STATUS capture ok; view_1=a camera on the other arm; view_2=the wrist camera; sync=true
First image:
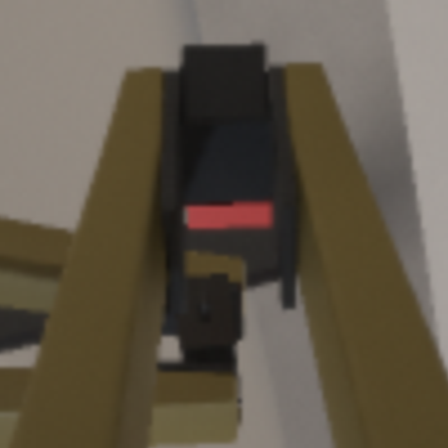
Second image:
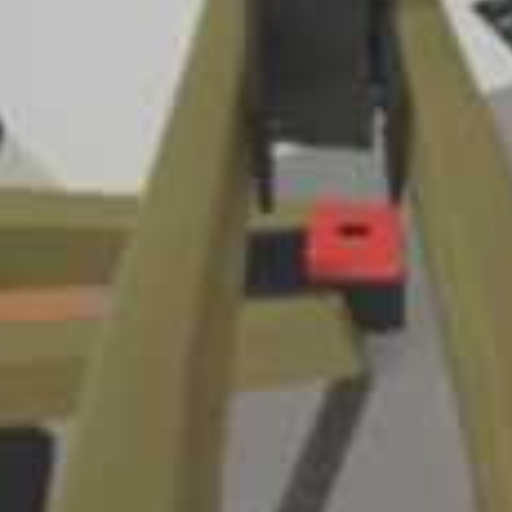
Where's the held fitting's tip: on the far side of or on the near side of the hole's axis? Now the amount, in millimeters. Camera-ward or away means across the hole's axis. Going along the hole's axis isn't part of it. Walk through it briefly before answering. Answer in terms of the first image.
The first image: tip at [202, 296], hole at [228, 188]
The second image: tip at [328, 146], hole at [354, 230]
Let g be the gap along the axis, d the offset away from the first image's camera, and s the offset to the right in the first image
s ≈ -5.4 mm
In the first image it looks 18.7 mm out along the axis: 0.63 g - 0.77 d - 0.02 s = 18.7
In the second image it looks -2.7 mm across the axis (right is positive): 0.99 d + 0.15 s = -2.7
Solving: g = 27.2 mm, d = -1.9 mm
Answer: 1.9 mm to the near side
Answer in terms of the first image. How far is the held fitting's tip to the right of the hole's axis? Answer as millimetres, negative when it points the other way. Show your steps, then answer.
Tip at [202, 296], hole at [228, 188]
Gap along the axis ≈ 27.1 mm
Pushed straight in, it lands at [194, 199]
Its miss has a component of 34.8 px left
Scale that way ≈ 6.46 px/mm
Offset = 34.8 / 6.46 = 5.4 mm
Answer: -5.4
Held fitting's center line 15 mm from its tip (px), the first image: [207, 337]
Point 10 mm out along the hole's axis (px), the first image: [230, 227]
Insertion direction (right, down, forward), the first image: [0.02, -0.77, -0.63]
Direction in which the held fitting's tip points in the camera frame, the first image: [0.01, -0.74, -0.67]
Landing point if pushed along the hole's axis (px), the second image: [341, 254]
